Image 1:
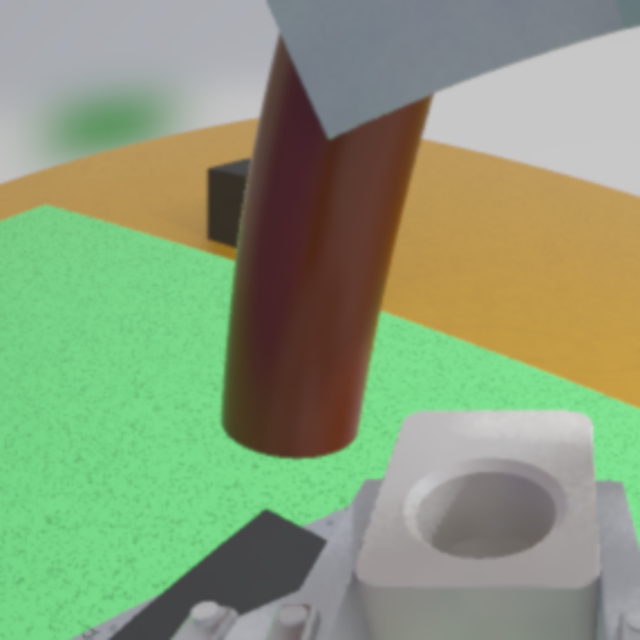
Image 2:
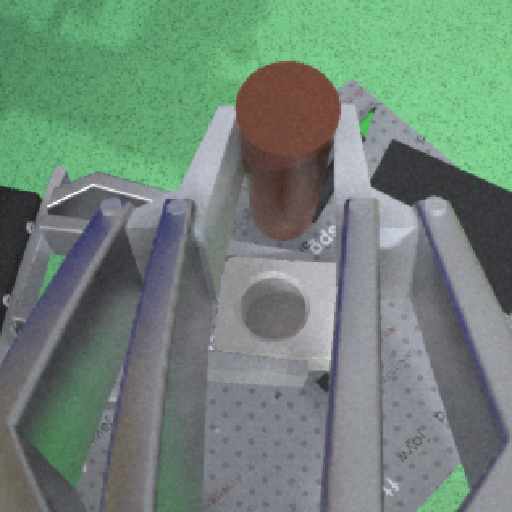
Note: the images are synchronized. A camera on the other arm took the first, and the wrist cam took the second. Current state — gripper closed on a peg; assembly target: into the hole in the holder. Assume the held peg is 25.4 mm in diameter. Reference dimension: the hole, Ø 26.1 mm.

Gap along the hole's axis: 16.4 mm
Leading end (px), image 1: (290, 421)

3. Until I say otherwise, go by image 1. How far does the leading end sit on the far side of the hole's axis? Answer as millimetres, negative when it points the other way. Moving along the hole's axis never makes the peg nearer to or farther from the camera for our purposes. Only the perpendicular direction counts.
11.7

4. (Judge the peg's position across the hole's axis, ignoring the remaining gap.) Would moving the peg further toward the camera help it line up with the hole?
Yes
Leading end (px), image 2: (282, 209)
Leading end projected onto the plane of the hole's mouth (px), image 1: (306, 495)

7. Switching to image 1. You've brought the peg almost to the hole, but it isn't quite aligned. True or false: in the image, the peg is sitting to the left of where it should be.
True

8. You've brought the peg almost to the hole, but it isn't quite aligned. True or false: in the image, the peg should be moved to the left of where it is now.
False
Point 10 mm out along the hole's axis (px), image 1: (482, 457)
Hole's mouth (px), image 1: (485, 503)
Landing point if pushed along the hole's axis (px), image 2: (284, 229)
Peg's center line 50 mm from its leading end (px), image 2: (284, 165)
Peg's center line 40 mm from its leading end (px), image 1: (324, 199)
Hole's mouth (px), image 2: (272, 306)
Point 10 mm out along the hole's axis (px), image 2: (270, 296)

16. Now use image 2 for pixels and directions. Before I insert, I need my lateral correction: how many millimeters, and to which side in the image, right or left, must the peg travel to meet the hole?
10.0 mm, left

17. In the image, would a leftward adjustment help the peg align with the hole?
Yes
